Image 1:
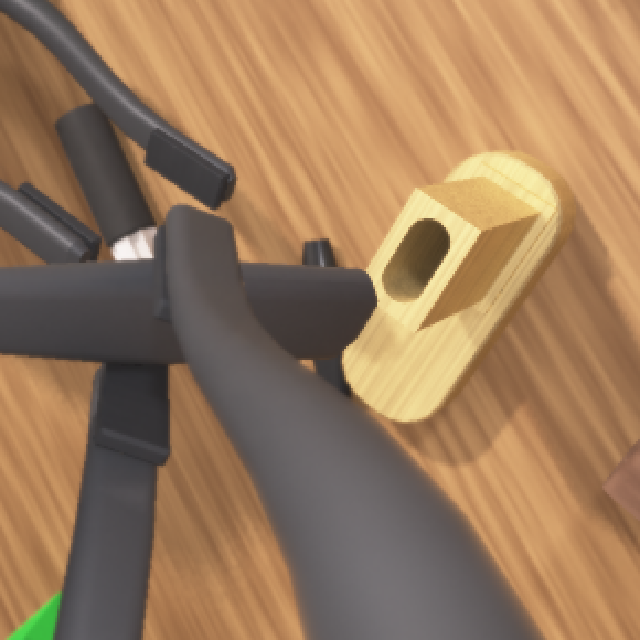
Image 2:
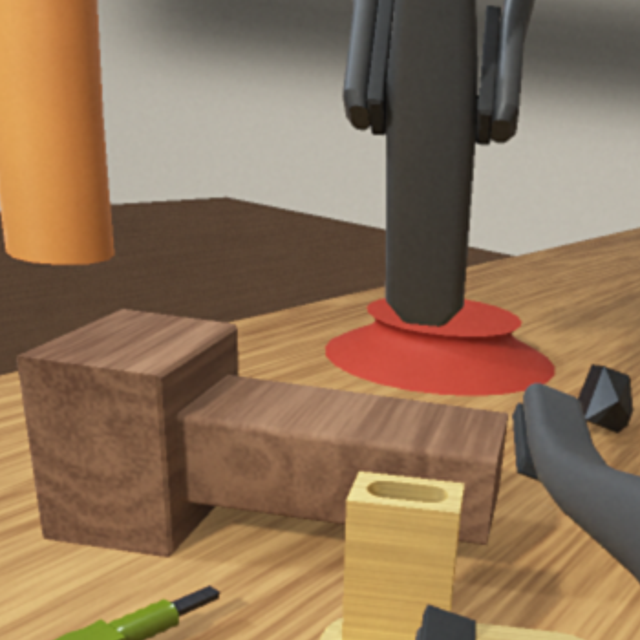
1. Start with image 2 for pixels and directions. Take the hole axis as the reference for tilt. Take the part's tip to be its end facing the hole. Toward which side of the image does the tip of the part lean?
Right
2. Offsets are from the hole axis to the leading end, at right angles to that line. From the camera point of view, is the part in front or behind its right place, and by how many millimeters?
Behind, 5.9 mm
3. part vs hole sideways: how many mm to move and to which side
0.8 mm, left
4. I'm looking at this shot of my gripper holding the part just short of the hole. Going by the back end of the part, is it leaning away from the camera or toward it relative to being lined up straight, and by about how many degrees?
Toward the camera, 16.1°
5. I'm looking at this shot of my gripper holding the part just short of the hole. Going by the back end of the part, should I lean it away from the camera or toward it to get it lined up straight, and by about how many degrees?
Away from the camera, 16.1°
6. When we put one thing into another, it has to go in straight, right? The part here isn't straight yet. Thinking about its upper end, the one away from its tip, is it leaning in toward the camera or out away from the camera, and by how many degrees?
In toward the camera, 16.1 degrees.
